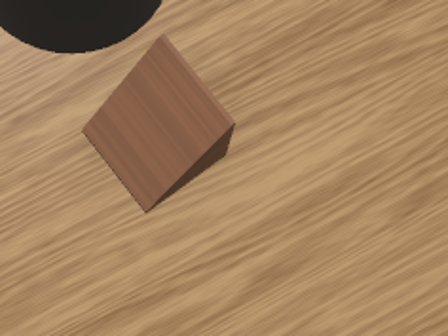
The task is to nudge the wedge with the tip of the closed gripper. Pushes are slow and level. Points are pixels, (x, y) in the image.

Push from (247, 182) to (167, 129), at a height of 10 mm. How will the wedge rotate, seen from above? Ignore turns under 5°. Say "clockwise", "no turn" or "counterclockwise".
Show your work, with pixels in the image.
In the image, it goes mostly left.
The center of mass is at (166, 124).
The push's line passes through the center of mass.
Pushing left, through the center of mass, slides it with almost no turn.
Answer: no turn
